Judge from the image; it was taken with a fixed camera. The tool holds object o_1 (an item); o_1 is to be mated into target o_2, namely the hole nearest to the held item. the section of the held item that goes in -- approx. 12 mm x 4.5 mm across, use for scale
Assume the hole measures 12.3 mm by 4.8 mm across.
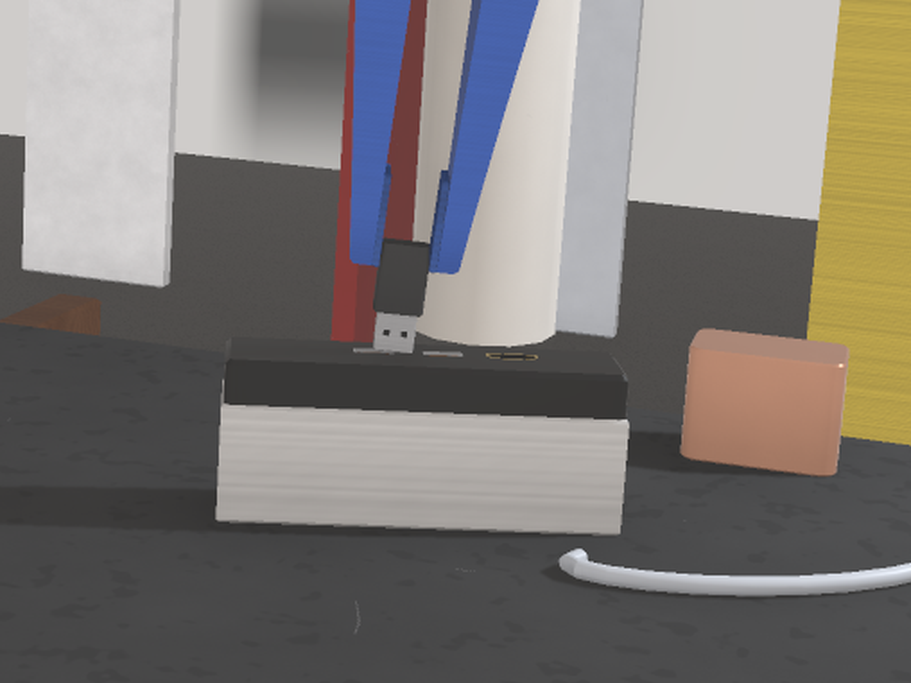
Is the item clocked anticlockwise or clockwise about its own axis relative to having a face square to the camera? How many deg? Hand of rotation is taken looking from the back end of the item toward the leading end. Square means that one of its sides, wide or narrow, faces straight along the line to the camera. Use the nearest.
anticlockwise, 5 deg

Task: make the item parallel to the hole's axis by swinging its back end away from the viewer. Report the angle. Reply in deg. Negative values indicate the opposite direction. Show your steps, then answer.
If it were straight, the item would be seen about 76° from end-on
It's seen about 75° from end-on
Its back end leans 76 - 75 = 1° toward the viewer, so its leading end points away from the viewer
Answer: 1

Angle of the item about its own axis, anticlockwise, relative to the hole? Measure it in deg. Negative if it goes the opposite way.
-1

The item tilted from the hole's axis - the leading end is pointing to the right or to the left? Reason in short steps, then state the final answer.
Leading end at (392, 349)
30 mm back along its center line: (404, 253)
If it were straight, that would be at (398, 252)
The difference has a component of 6.7 px to the right
At about 3.34 px/mm, that's 6.7 / 3.34 = 2.0 mm
Its back end leans asin(2.0 / 30) = 4° that way, so its leading end points to the left
Answer: left

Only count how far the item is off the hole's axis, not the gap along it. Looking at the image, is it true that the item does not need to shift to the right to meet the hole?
Yes

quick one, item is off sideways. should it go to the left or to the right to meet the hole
to the left
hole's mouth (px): (373, 351)
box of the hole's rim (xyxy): [353, 348, 394, 353]
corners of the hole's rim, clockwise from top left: (353, 348), (393, 349), (394, 353), (353, 352)
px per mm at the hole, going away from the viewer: 0.8
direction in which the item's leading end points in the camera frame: [-0.12, 0.97, 0.20]

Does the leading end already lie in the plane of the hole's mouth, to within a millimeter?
yes
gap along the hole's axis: 0.6 mm
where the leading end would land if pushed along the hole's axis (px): (392, 351)
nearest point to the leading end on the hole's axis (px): (373, 349)
